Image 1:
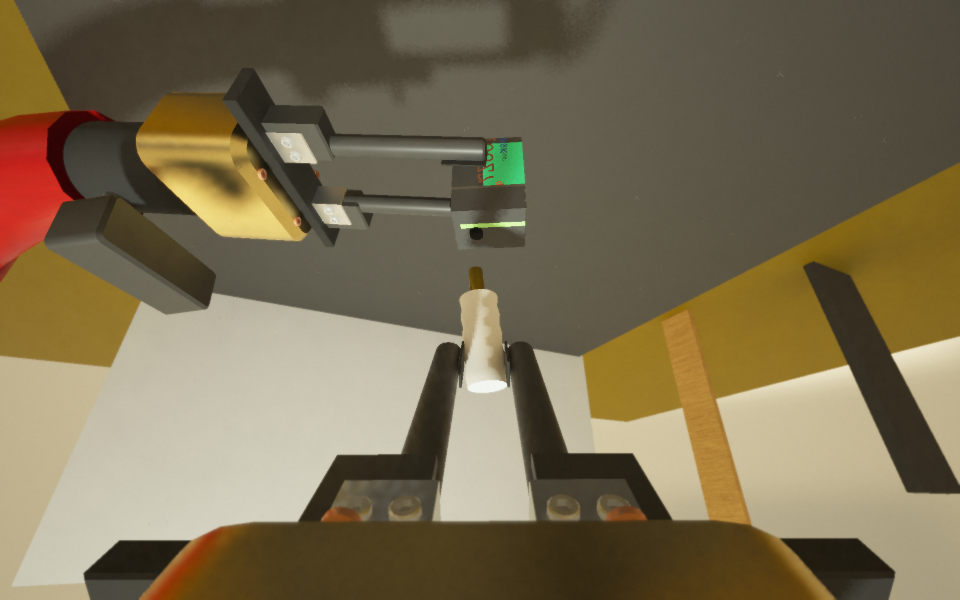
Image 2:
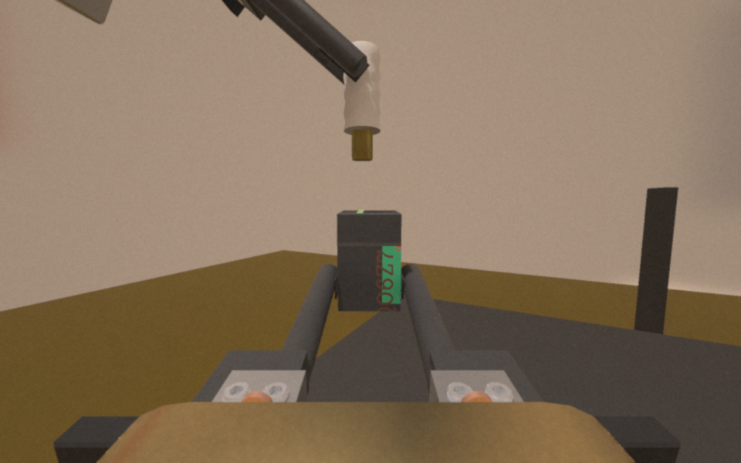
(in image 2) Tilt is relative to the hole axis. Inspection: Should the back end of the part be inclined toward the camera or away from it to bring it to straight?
The back end should be inclined 5° toward the camera.
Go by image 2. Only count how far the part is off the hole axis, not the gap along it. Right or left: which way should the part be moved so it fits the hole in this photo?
right
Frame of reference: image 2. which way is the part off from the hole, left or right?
left
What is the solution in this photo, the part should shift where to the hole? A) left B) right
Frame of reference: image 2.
B
